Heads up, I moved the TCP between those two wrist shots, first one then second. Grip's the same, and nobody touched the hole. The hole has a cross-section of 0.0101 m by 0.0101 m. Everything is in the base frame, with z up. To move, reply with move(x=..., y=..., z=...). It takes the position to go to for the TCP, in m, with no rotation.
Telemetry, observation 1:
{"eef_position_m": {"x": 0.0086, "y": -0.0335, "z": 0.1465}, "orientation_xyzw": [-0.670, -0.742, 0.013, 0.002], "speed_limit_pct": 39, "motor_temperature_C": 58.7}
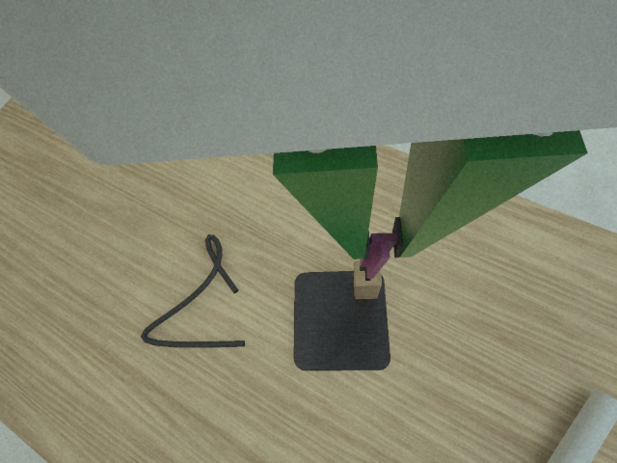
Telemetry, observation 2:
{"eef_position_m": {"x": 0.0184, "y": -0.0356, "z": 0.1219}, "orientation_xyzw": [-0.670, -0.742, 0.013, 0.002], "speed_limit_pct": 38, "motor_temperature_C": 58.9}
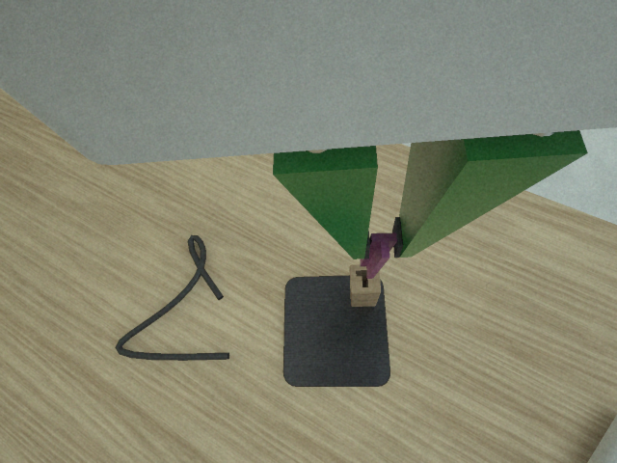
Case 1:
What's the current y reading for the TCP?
-0.0356 m
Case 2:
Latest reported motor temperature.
58.9 C
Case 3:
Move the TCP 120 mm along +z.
move(x=0.0184, y=-0.0356, z=0.2419)
